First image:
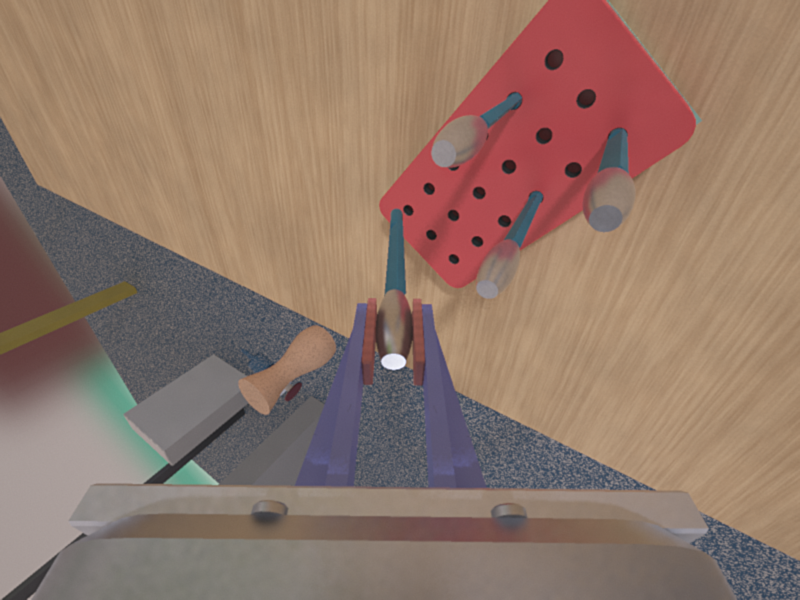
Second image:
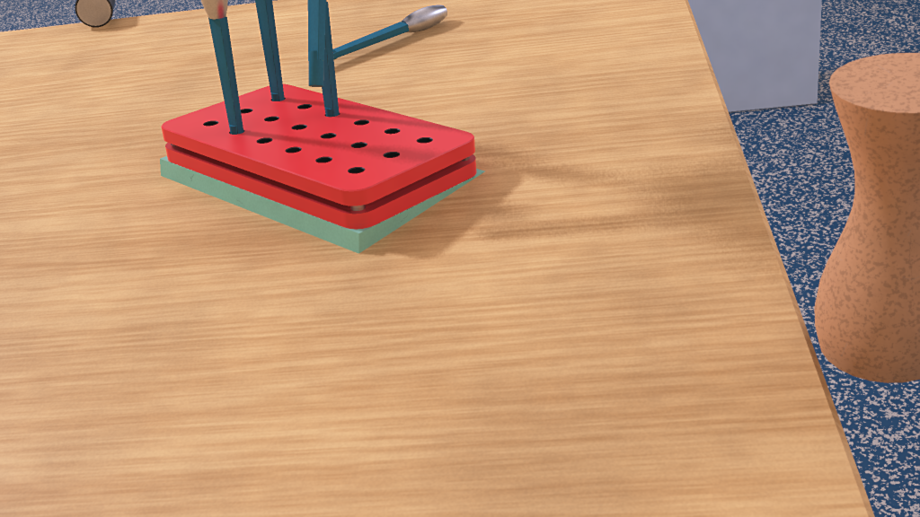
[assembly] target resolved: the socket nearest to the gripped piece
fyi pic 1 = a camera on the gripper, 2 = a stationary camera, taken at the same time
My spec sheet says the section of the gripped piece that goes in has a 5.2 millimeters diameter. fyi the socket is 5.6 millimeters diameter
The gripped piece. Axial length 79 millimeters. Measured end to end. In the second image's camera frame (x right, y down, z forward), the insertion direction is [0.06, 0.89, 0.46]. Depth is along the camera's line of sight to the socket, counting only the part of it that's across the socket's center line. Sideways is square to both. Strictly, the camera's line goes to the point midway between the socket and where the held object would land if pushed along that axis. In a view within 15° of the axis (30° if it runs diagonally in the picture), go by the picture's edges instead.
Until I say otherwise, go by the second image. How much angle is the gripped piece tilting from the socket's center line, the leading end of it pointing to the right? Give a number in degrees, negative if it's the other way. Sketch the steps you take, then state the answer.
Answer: Leading end at x=316, y=86
20 mm back along its center line: x=316, y=28
If it were straight, that would be at x=308, y=29
The difference has a component of 8.1 px to the right
At about 2.94 px/mm, that's 8.1 / 2.94 = 2.8 mm
Its rear end leans asin(2.8 / 20) = 8° that way, so its leading end points to the left
Answer: -8
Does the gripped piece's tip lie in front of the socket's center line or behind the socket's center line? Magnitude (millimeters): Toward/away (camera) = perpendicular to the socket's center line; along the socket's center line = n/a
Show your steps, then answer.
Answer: The second image: leading end at x=316, y=86, socket at x=324, y=159
The first image: leading end at x=396, y=213, socket at x=429, y=188
Let g be the gap along the axis, d the offset away from the second image's camera, and s the offset to the right in the second image
s ≈ 0.5 mm
In the second image it looks 25.5 mm out along the axis: 0.93 g + 0.36 d = 25.5
In the first image it looks 16.9 mm out along the axis: 0.52 g - 0.71 d + 0.48 s = 16.9
Solving: g = 28.4 mm, d = -2.6 mm
Answer: 2.6 mm in front
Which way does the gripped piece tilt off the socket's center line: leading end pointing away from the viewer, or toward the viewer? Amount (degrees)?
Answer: 26° toward
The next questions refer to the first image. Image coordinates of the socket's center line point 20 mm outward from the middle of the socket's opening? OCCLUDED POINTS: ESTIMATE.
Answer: x=410, y=204
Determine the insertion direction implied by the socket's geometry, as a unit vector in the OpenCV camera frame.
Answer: [0.46, -0.55, 0.70]
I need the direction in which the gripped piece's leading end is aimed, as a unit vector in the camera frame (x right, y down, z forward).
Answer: [0.01, -0.65, 0.76]
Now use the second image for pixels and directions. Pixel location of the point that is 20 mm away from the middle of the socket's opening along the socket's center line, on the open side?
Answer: x=317, y=107
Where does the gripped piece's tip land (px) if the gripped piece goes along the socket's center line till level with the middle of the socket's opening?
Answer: x=325, y=162
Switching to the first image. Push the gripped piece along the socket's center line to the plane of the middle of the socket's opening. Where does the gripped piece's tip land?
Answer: x=424, y=190
